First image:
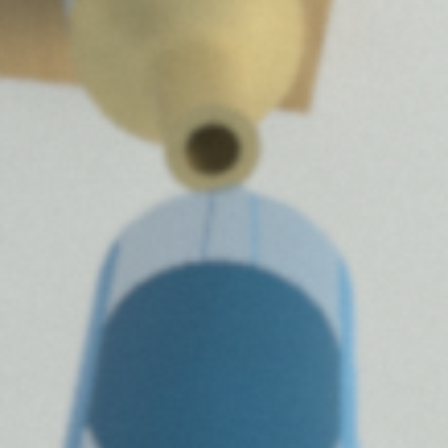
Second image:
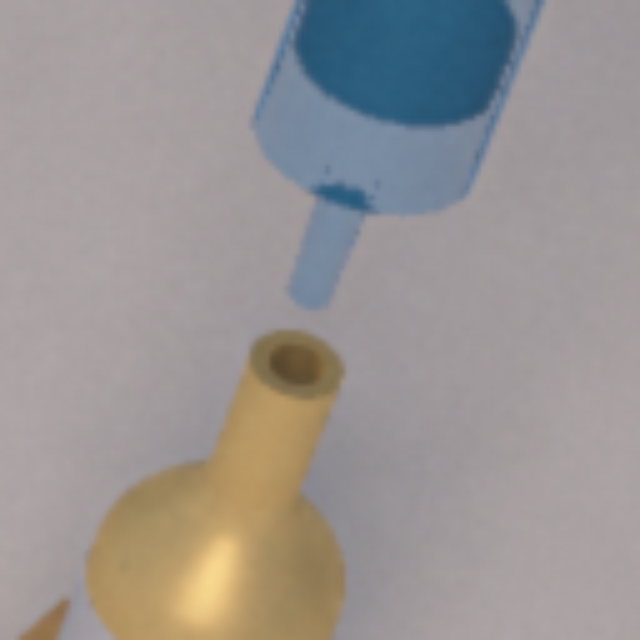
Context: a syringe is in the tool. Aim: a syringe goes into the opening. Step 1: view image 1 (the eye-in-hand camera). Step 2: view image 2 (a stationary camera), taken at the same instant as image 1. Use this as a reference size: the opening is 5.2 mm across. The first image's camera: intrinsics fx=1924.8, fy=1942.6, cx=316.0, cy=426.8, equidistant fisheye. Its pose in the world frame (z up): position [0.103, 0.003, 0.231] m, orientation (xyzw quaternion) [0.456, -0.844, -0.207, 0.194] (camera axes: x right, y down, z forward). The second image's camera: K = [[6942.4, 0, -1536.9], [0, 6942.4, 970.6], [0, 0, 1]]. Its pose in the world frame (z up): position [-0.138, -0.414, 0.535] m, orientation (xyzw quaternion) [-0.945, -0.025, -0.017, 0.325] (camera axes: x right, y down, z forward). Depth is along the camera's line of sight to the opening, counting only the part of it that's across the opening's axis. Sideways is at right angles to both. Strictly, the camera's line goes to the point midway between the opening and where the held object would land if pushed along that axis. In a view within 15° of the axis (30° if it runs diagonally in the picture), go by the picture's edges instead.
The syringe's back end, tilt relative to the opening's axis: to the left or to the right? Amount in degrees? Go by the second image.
0 degrees

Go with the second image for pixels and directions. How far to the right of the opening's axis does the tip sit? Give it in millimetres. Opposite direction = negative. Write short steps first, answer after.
Tip at (307, 296), opening at (296, 364)
Gap along the axis ≈ 9.1 mm
Pushed straight in, it lands at (282, 365)
Its miss has a component of 13.4 px to the left
Scale that way ≈ 11.16 px/mm
Offset = 13.4 / 11.16 = 1.2 mm
So: -1.2

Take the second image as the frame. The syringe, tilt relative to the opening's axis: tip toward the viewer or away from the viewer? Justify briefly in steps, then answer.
If it were straight, the syringe would be seen about 46° from end-on
It's seen about 55° from end-on
Its back end leans 55 - 46 = 9° away from the viewer, so its tip points toward the viewer
So: toward

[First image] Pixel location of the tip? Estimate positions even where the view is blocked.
(233, 204)

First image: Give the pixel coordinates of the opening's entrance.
(212, 149)

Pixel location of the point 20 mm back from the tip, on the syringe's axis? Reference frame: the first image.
(222, 324)

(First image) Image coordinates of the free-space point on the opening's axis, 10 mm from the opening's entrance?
(223, 197)

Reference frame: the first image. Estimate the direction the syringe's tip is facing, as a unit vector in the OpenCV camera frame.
[0.00, -0.55, 0.83]

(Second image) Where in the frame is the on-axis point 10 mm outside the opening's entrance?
(325, 289)

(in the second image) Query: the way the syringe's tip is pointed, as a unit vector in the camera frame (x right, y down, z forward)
[-0.11, 0.71, 0.70]

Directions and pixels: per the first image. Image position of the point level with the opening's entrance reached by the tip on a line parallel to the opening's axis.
(223, 160)

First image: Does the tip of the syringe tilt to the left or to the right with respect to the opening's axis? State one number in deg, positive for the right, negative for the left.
+8

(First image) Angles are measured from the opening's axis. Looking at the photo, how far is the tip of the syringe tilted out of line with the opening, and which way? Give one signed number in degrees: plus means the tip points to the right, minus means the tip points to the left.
8°

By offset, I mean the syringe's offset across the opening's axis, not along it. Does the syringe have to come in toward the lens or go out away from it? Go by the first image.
in

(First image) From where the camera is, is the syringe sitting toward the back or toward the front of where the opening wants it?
back
